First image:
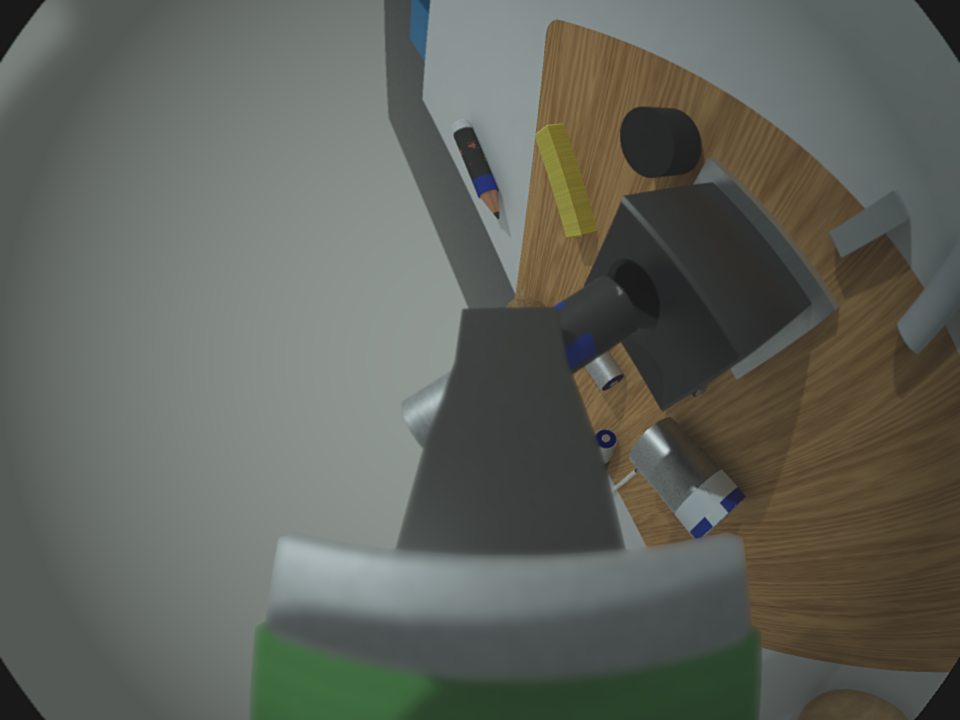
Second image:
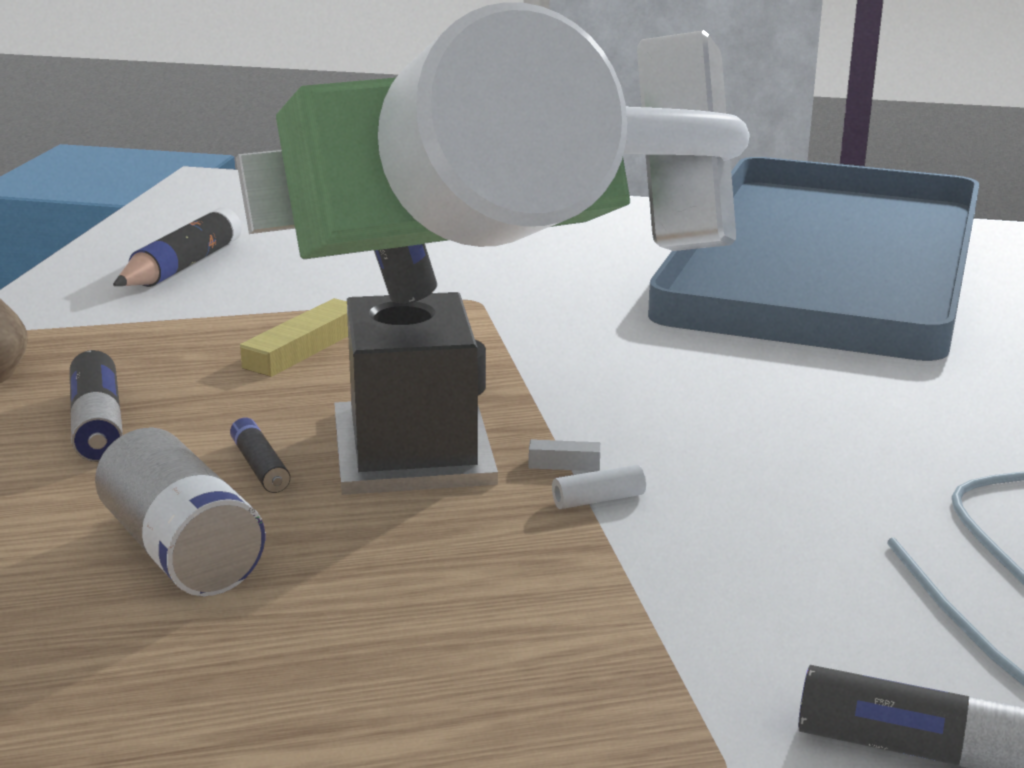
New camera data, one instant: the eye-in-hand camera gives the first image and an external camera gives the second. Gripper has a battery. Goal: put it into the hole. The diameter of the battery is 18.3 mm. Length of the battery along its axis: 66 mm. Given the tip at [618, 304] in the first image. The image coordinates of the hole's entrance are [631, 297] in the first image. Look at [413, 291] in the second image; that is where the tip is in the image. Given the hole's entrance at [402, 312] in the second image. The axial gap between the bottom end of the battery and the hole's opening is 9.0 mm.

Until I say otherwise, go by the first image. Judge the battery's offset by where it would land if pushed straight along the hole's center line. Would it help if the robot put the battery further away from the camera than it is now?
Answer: Yes
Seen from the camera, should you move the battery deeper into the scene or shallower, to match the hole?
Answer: Deeper
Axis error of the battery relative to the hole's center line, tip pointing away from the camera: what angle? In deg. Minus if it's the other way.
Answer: -13
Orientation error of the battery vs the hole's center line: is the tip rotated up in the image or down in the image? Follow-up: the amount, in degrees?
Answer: 10° up
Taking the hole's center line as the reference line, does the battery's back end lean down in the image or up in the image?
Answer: down
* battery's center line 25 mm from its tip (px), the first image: [545, 351]
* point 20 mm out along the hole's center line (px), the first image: [579, 318]
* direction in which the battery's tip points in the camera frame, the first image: [0.85, -0.53, -0.03]
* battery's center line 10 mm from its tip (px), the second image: [406, 267]
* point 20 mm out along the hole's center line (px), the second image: [400, 261]
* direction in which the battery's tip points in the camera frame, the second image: [0.24, 0.82, 0.51]
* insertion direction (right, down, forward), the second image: [-0.01, 0.91, 0.42]
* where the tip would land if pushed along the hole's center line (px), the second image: [414, 314]
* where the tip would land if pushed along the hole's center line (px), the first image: [640, 295]
